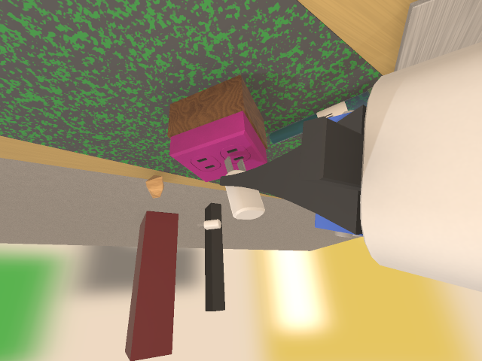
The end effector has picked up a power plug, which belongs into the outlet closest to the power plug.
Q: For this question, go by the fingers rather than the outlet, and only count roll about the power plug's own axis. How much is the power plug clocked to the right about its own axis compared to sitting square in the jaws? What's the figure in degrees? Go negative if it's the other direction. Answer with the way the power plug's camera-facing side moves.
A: 0

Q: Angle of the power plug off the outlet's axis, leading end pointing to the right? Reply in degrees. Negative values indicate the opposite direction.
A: -10

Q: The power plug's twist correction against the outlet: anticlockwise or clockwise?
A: The twist correction is clockwise.

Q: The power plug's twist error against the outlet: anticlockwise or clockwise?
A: The twist error is anticlockwise.

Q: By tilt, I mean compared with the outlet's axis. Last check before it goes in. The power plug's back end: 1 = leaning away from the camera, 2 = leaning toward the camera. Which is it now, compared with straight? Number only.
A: 2

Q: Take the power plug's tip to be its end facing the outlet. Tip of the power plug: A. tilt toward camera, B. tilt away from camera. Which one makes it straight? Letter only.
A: A

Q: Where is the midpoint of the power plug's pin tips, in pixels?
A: (233, 159)

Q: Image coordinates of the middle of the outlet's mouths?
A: (235, 154)

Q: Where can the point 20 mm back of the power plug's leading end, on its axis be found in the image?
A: (239, 180)

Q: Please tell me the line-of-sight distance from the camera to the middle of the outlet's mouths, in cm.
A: 19.0 cm

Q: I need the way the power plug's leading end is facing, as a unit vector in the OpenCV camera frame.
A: [-0.25, -0.83, 0.50]

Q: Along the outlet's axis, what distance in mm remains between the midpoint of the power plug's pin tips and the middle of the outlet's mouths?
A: 3 mm

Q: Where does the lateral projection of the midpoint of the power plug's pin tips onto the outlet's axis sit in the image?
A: (235, 158)

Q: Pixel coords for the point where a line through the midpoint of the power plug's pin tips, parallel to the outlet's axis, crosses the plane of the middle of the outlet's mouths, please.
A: (233, 156)

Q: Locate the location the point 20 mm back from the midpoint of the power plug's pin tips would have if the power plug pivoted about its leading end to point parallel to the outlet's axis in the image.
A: (234, 181)
